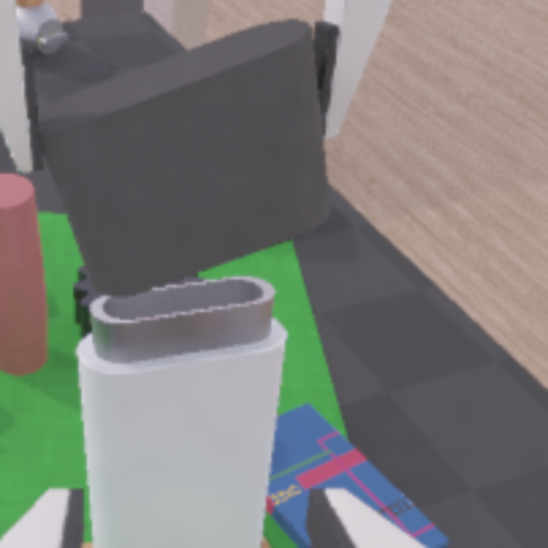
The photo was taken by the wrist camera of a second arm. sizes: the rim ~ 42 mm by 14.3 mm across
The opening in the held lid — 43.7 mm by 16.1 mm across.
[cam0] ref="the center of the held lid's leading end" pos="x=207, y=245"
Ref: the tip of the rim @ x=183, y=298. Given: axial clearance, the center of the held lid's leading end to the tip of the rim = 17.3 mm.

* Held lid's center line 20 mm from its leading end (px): x=183, y=140
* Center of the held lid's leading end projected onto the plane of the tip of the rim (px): x=204, y=325
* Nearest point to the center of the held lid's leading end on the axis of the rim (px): x=185, y=221
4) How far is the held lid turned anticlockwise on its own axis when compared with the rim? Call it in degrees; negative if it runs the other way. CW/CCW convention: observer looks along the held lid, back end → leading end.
-5
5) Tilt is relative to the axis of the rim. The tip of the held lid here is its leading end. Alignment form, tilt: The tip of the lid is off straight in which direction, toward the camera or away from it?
The tip is off straight by 4° away from the camera.
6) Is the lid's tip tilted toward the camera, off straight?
No.
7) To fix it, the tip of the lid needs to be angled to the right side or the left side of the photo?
It needs to be angled to the left side.
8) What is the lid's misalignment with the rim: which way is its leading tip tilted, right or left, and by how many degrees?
Right, 15 degrees
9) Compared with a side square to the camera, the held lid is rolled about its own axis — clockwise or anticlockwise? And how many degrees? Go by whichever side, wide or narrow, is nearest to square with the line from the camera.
8° anticlockwise
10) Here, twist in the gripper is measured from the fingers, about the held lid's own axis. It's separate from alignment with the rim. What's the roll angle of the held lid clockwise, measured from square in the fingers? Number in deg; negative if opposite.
6
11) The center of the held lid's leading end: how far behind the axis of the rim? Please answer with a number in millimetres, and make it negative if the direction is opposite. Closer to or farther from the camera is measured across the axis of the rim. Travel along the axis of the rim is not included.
-12.7
